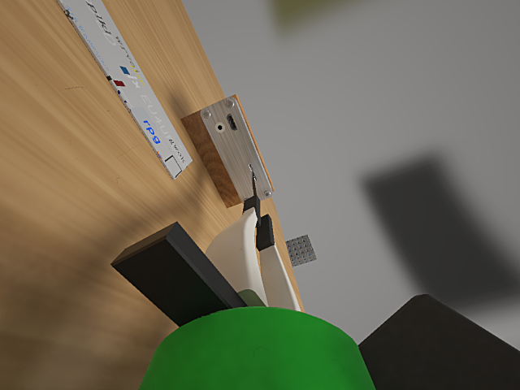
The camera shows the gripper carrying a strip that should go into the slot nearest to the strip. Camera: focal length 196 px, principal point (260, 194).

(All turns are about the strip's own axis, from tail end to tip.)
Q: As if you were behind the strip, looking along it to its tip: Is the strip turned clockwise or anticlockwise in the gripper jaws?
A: clockwise
